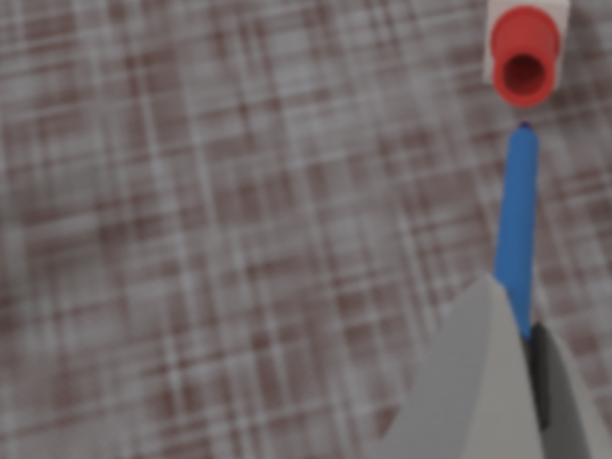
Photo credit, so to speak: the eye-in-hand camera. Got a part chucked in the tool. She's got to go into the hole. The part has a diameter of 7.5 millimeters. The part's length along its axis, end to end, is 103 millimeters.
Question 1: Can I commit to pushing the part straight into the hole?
No. Shift the part 2.4 mm towards the camera. Then guide it straight in.
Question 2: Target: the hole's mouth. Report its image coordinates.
(523, 76)
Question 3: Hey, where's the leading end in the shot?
(525, 118)
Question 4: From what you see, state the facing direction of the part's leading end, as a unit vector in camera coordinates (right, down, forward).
[0.04, -0.59, 0.81]
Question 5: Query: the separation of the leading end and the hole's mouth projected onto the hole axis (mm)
23.8
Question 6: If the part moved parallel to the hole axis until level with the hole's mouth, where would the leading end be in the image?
(526, 85)
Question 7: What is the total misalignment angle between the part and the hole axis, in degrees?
2
